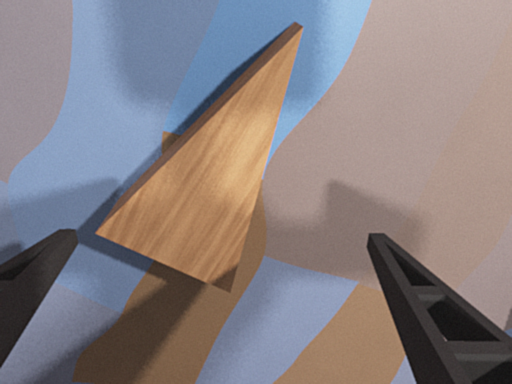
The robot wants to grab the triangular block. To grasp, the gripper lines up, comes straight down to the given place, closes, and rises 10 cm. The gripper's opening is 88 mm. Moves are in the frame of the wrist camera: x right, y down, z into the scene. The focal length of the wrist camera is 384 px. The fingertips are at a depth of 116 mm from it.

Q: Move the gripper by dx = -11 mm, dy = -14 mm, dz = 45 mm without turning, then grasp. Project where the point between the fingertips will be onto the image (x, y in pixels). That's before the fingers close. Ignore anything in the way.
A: [204, 191]

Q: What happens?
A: It's held firmly, and lifts cleanly.
